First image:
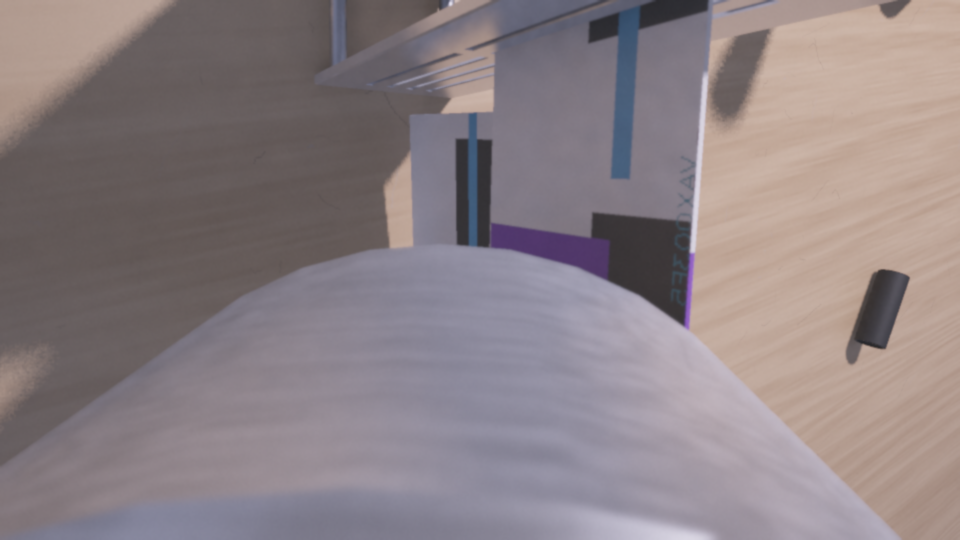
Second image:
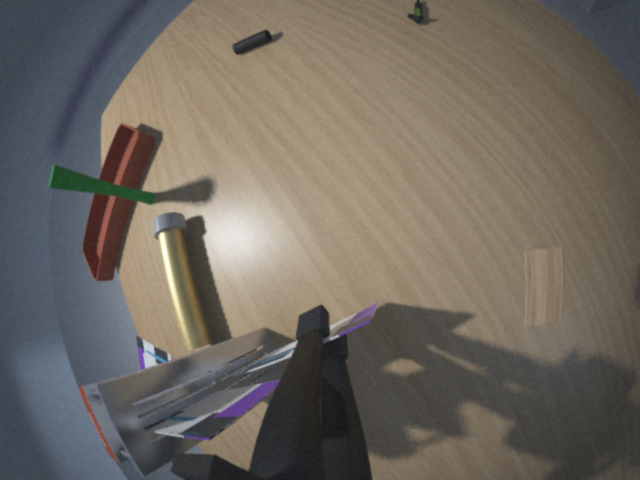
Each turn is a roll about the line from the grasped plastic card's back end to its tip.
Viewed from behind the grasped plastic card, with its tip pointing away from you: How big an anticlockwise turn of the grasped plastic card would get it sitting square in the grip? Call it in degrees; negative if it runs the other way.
30
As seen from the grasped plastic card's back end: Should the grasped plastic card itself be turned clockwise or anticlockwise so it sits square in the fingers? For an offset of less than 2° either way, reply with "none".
Anticlockwise
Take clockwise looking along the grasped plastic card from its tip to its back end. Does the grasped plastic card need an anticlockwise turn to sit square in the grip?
No
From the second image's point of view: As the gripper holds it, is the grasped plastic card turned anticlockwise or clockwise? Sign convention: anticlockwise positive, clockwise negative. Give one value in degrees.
-30
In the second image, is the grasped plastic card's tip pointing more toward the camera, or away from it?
Away
